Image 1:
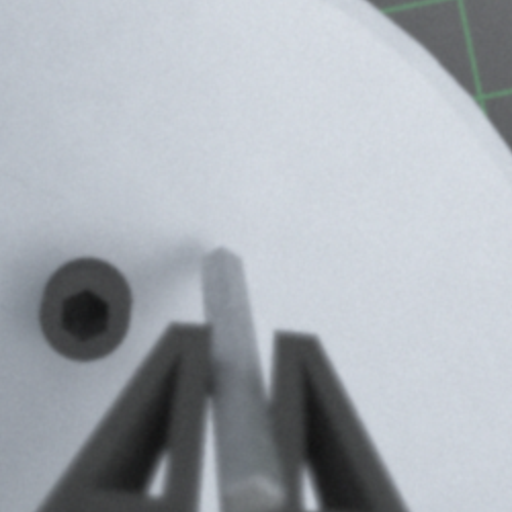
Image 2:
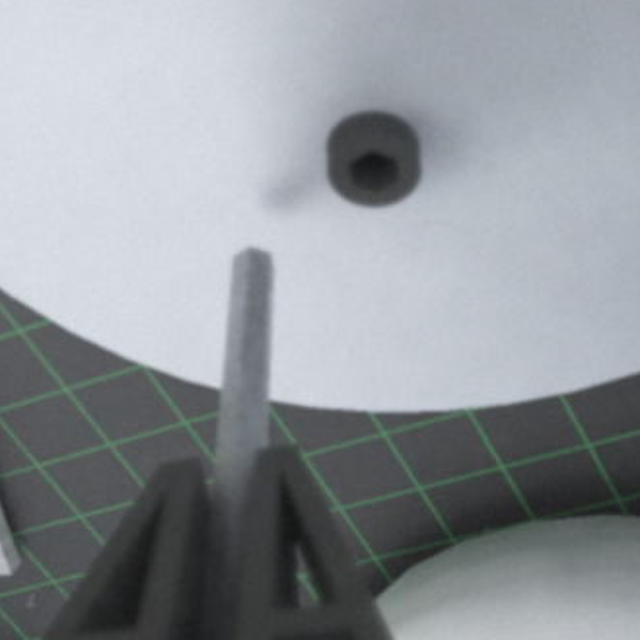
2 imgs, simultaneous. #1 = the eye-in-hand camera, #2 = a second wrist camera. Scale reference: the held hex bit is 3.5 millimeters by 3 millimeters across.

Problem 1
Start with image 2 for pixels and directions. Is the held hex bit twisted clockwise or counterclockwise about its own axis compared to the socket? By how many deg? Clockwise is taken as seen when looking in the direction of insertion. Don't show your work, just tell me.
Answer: 2° counterclockwise
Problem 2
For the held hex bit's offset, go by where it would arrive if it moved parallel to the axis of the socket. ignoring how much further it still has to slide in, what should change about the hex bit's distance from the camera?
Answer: make it closer
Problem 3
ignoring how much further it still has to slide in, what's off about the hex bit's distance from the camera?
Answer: it's too far
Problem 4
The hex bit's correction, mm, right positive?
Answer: 9.3 mm
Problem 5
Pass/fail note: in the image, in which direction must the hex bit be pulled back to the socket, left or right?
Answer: Right
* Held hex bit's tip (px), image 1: (221, 267)
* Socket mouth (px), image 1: (85, 315)
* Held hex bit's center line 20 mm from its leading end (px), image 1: (234, 367)
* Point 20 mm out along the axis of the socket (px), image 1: (65, 423)
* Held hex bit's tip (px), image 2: (254, 260)
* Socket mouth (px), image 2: (374, 171)
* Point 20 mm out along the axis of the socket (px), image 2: (385, 375)
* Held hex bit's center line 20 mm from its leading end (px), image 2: (239, 477)
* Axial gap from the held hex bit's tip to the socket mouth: 2.8 mm
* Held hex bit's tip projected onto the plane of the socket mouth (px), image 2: (255, 236)
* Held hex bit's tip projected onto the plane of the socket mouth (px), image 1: (220, 257)
